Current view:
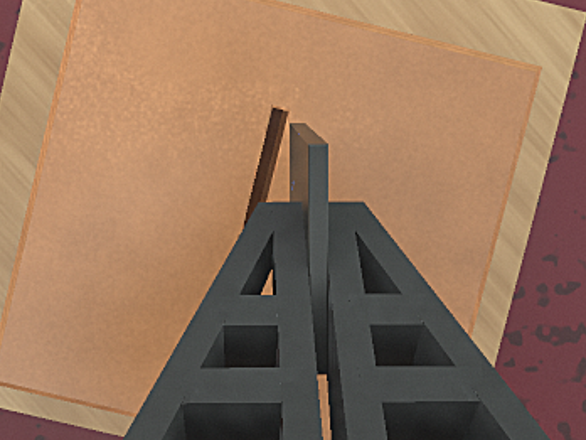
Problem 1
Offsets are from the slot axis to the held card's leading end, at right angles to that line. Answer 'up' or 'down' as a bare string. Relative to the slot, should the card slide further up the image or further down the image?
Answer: up
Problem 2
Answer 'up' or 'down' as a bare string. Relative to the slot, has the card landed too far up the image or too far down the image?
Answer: down
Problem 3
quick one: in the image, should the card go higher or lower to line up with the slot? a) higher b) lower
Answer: a
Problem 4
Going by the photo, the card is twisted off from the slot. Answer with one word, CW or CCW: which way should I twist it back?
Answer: CW
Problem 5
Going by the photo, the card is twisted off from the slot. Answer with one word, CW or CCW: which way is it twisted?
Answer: CCW
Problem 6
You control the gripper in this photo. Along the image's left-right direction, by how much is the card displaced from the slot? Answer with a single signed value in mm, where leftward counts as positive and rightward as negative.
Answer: -4.8 mm
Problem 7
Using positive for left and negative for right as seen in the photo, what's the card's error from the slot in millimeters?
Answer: -4.8 mm
